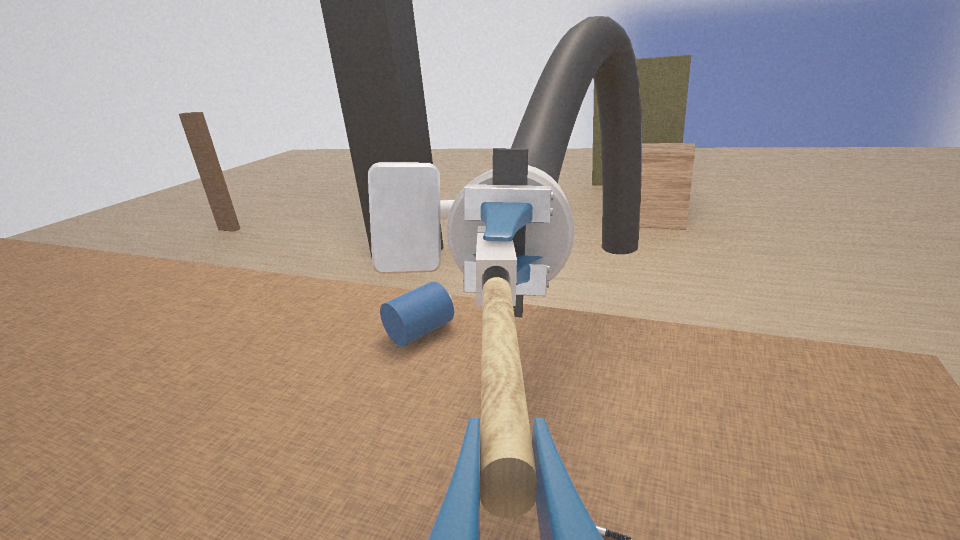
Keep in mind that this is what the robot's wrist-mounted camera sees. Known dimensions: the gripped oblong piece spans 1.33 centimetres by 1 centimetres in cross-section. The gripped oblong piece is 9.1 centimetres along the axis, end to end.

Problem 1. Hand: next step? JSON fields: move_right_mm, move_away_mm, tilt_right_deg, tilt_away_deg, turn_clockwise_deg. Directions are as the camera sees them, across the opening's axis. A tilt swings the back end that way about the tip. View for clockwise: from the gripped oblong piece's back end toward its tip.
{"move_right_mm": 0.0, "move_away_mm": 0.0, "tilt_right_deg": 0, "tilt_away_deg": 0, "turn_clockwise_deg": 0}
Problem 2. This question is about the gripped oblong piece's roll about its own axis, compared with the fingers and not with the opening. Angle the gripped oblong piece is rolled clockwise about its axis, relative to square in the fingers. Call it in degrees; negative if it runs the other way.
0
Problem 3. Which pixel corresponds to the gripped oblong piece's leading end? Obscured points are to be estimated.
(496, 294)
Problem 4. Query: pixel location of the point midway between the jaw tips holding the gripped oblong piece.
(506, 440)
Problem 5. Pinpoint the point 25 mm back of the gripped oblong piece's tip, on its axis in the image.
(498, 325)
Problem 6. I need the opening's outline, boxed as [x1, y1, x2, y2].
[482, 266, 510, 300]
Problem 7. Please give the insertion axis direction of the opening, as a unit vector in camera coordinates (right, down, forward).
[0.01, -0.32, 0.95]
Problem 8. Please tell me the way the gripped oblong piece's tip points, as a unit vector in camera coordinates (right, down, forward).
[0.01, -0.32, 0.95]
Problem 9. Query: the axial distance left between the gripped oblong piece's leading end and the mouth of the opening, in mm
11.7
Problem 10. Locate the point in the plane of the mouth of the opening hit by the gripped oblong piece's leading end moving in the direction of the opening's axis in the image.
(495, 283)
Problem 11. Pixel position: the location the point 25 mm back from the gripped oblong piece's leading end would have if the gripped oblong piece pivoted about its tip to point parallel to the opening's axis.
(498, 325)
